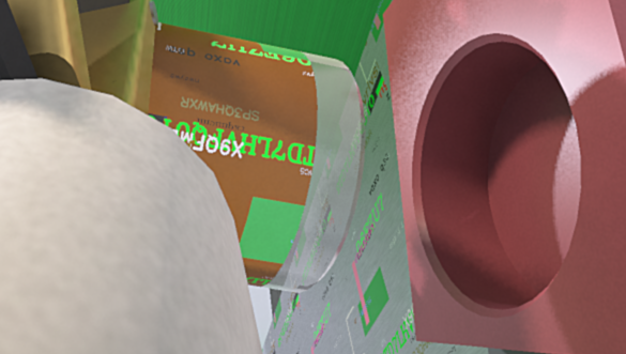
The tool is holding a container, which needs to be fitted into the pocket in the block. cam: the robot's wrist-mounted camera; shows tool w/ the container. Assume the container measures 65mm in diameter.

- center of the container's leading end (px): (313, 174)
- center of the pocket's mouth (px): (474, 172)
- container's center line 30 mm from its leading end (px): (209, 155)
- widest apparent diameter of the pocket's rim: 267 px
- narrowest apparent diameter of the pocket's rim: 157 px
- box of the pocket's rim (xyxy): [414, 42, 572, 308]
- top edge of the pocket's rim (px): (476, 44)
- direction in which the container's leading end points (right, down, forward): [0.98, 0.18, 0.10]
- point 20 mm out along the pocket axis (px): (400, 169)
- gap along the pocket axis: 41.8 mm
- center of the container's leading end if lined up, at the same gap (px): (320, 166)
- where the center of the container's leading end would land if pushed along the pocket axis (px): (460, 181)
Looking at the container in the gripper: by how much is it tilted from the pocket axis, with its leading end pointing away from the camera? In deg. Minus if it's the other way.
5
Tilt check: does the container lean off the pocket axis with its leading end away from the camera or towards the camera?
away
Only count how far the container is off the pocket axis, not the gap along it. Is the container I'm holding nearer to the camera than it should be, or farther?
It's farther than it should be.
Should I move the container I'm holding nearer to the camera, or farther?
I should move it nearer.
